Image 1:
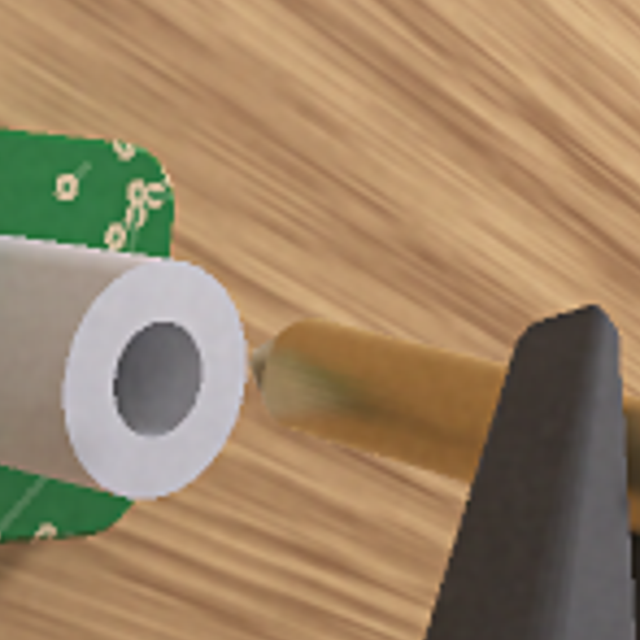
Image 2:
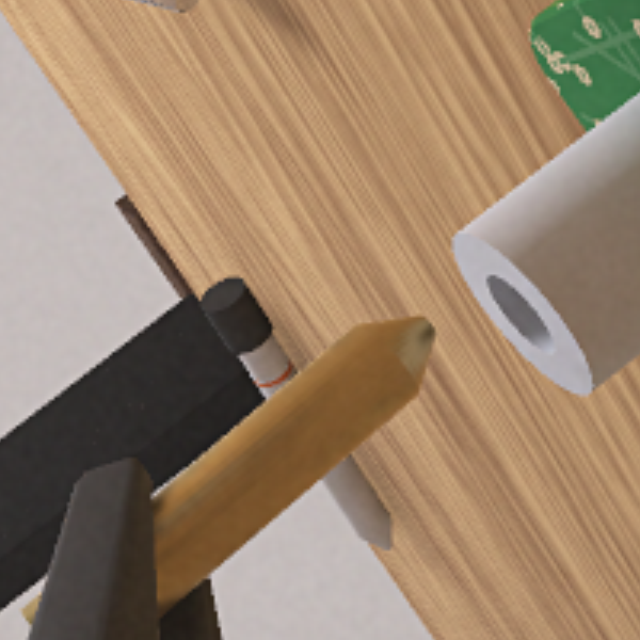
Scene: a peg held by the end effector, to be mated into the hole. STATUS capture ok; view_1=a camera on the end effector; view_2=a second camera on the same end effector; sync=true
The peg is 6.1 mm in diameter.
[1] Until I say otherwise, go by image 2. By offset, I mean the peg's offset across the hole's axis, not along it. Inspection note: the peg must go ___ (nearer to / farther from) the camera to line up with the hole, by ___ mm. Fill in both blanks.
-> Nearer to, 1 mm
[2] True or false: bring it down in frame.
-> True
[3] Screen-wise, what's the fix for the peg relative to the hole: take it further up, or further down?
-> Take it further down on the screen.
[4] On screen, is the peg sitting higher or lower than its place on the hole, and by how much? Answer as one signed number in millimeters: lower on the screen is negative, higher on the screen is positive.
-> +3 mm
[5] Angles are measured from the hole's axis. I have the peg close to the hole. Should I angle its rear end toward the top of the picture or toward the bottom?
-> Top
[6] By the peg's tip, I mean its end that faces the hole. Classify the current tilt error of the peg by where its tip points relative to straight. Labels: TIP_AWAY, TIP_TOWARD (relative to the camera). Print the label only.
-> TIP_AWAY
